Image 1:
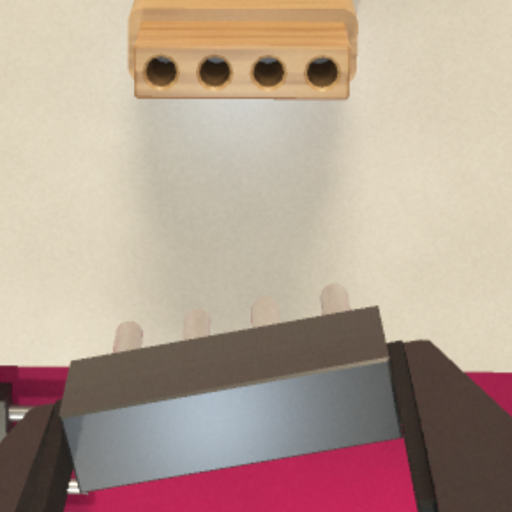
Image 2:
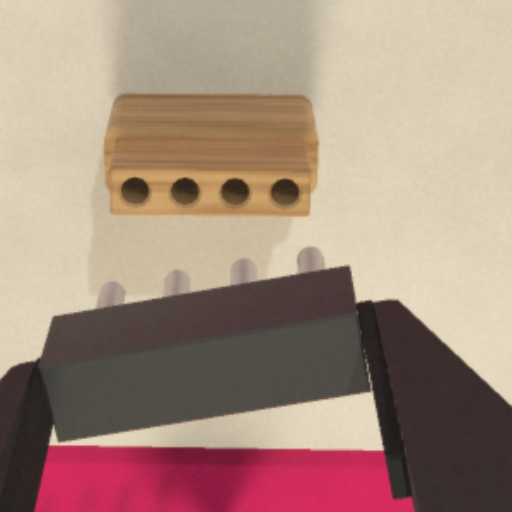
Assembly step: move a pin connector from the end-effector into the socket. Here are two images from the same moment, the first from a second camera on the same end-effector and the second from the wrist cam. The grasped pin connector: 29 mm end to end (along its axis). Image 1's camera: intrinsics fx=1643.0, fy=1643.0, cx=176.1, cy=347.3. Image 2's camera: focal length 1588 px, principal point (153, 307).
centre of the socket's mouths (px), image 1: (241, 73)
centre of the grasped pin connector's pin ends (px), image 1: (231, 314)
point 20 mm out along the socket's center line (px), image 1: (240, 109)
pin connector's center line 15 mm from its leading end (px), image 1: (231, 369)
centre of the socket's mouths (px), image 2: (209, 192)
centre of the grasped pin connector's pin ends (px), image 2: (210, 276)
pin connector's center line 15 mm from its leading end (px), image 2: (207, 326)
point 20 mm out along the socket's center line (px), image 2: (208, 235)
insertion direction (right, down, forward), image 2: [0.04, -0.38, 0.92]
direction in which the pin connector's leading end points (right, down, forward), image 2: [0.06, -0.38, 0.92]
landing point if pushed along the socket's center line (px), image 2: (214, 123)
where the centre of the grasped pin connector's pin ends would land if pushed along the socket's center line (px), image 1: (236, 147)
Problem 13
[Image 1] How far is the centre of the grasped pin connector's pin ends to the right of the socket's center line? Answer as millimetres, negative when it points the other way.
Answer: -0.4
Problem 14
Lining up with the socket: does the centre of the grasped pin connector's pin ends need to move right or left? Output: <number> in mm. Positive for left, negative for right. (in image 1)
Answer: -0.4
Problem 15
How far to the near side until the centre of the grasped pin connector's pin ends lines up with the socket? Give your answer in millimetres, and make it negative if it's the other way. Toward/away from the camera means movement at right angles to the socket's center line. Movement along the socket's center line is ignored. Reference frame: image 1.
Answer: 11.4
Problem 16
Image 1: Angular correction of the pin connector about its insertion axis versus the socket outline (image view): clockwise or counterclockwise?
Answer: clockwise
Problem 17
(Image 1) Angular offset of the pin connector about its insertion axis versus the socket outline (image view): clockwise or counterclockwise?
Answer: counterclockwise
